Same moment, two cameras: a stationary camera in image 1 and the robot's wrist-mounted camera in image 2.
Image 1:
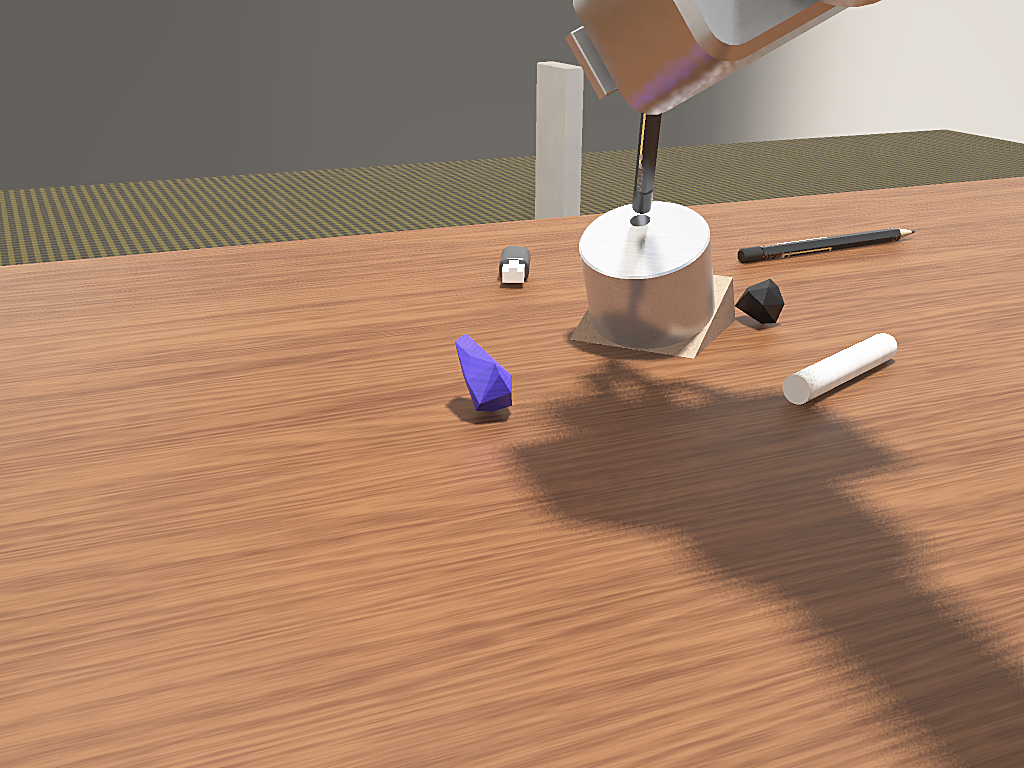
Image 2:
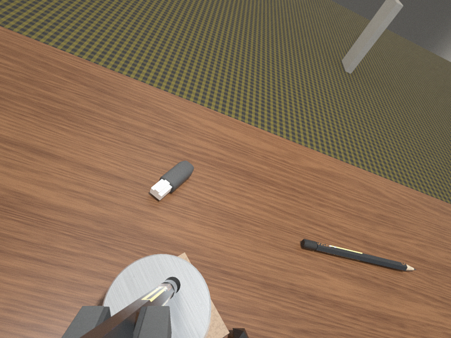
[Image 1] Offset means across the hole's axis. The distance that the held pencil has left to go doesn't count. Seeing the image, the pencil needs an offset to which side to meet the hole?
The left
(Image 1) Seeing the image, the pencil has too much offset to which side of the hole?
The right
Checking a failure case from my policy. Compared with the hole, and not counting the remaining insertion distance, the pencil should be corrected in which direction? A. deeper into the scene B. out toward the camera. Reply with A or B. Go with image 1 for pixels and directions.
A
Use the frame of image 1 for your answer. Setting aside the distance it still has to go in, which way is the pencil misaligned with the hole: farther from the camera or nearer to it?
Nearer
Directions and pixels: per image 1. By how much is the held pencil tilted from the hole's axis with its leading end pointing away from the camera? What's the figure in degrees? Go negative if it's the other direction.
+13
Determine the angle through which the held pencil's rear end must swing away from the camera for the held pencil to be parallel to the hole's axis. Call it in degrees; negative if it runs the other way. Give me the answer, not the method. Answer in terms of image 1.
+13
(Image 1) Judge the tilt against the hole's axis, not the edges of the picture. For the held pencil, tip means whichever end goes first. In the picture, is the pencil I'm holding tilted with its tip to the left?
Yes
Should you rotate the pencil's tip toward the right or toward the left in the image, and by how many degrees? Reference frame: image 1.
Toward the right, 9°
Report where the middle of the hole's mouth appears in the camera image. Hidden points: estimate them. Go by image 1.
[640, 220]
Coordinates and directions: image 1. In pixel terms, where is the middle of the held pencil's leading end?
[641, 208]
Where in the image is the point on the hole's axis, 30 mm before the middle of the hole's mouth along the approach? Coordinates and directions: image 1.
[633, 164]
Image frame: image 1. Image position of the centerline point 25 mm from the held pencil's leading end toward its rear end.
[645, 168]
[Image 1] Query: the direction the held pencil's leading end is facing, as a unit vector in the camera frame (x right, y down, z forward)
[0.02, 0.58, 0.82]
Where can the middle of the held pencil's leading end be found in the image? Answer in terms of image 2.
[169, 288]
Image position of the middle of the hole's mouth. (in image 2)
[171, 285]
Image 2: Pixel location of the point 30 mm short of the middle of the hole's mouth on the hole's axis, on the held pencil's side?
[165, 274]
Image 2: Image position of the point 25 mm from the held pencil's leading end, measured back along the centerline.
[162, 294]
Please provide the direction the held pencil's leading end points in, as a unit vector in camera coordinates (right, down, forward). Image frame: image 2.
[-0.04, 0.24, 0.97]
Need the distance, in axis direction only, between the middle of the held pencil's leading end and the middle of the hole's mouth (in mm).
8
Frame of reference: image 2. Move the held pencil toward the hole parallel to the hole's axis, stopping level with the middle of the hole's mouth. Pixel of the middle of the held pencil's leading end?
[170, 290]
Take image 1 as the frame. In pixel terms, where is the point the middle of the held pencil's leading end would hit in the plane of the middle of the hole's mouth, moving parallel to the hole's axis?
[643, 223]
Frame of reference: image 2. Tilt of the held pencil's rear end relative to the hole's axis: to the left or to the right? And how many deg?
0°
